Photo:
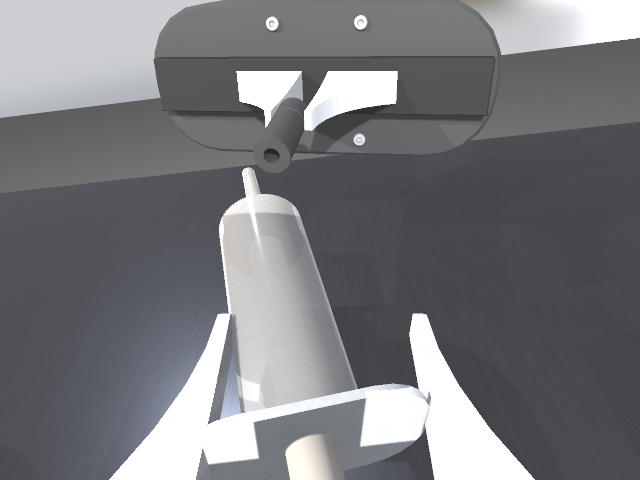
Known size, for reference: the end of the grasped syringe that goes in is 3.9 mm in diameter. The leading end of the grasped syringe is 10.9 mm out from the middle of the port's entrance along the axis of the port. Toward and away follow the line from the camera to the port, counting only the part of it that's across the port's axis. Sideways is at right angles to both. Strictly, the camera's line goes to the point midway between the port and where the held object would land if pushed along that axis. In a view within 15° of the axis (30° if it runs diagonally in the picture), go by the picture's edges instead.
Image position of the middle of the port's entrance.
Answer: (271, 156)
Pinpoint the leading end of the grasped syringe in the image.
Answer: (248, 172)
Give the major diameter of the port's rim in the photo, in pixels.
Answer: 17 px
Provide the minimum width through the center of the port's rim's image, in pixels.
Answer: 14 px
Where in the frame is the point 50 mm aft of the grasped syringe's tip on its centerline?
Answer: (282, 322)
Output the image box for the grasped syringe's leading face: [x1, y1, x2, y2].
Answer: [242, 167, 254, 178]
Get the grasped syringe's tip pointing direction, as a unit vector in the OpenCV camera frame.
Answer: [-0.23, -0.63, 0.74]
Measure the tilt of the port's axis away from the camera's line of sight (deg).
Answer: 31 degrees
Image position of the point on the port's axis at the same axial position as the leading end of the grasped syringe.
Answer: (261, 175)
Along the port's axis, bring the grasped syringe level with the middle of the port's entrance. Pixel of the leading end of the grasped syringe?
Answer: (259, 153)
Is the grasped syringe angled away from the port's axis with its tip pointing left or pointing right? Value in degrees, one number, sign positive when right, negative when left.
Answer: -21
